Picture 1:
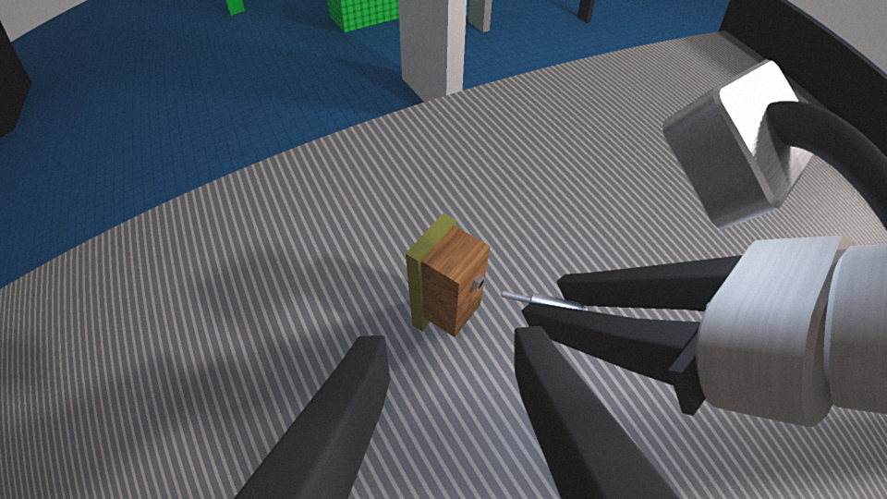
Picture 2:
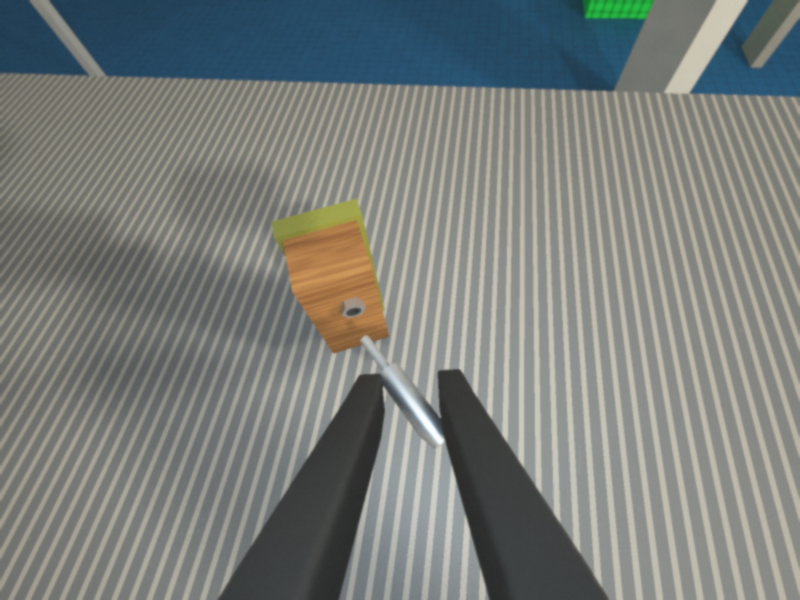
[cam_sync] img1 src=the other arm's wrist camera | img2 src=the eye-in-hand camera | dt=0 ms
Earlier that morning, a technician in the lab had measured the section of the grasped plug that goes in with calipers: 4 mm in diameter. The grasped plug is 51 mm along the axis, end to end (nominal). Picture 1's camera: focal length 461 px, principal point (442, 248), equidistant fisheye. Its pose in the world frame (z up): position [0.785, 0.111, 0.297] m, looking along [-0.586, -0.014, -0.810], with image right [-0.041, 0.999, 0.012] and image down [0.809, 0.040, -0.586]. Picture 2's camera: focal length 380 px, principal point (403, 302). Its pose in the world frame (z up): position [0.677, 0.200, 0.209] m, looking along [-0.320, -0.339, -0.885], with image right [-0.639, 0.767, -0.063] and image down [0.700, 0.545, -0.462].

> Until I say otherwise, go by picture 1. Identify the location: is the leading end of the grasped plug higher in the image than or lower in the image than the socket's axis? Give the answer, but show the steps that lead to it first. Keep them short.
Tip at (501, 293), socket at (481, 284)
Gap along the axis ≈ 13.4 mm
Pushed straight in, it lands at (482, 282)
Its miss has a component of 2.4 px toward the top of the picture
Scale that way ≈ 1.68 px/mm
Offset = 2.4 / 1.68 = 1.4 mm
Answer: Higher
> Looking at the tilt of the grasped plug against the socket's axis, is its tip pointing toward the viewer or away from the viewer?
Toward
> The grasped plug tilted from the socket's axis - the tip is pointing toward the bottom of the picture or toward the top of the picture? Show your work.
Tip at (501, 293)
20 mm back along its center line: (534, 301)
If it were straight, that would be at (530, 310)
The difference has a component of 10.3 px toward the top of the picture
At about 1.72 px/mm, that's 10.3 / 1.72 = 6.0 mm
Its rear end leans asin(6.0 / 20) = 17° that way, so its tip points toward the bottom of the picture
Answer: Down
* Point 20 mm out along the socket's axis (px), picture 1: (509, 301)
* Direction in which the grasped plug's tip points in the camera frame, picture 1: [-0.96, -0.22, 0.18]
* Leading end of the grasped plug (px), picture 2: (363, 337)
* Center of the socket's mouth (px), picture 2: (353, 311)
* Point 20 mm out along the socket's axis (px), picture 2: (365, 353)
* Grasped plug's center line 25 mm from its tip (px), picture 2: (398, 385)
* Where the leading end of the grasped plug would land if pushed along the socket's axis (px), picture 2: (356, 310)
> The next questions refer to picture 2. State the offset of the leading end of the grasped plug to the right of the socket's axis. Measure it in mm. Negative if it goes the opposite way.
1.1
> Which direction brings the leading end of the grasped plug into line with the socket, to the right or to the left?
Left
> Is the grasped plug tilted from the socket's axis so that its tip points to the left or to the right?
Left
